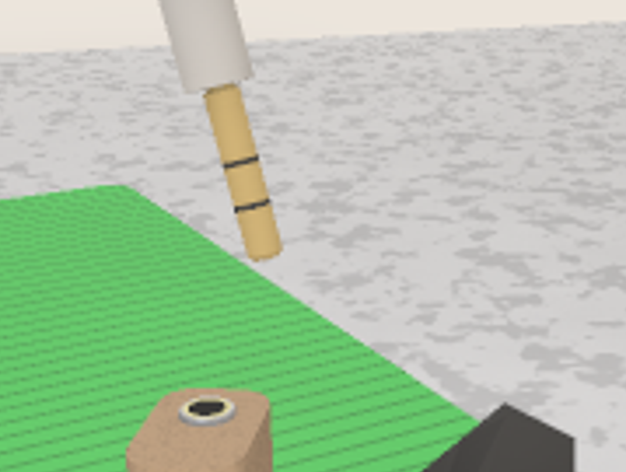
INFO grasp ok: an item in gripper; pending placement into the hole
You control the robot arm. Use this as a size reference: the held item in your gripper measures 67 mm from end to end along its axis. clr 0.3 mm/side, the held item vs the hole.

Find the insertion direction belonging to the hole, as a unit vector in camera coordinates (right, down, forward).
[-0.01, 0.91, 0.42]
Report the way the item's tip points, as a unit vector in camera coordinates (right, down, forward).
[0.23, 0.94, 0.25]
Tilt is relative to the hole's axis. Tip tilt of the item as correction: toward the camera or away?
As correction, the tip should be tilted 12° away from the camera.
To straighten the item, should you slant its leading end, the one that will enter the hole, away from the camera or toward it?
away
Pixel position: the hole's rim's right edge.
(226, 406)
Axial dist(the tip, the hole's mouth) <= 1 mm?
no
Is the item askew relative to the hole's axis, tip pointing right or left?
right
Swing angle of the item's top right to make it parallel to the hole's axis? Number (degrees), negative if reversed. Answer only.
12
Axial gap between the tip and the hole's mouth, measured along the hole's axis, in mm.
29.3 mm
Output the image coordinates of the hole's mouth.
(207, 407)
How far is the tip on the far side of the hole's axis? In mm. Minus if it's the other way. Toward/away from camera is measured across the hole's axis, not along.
-2.5
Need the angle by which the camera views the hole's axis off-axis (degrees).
65
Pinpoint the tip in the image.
(266, 258)
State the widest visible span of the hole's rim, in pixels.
38
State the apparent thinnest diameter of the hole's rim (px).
16
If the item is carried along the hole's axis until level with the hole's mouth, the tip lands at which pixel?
(274, 409)
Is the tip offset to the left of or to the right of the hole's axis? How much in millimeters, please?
12.2 mm right
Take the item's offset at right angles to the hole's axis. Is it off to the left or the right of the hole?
right
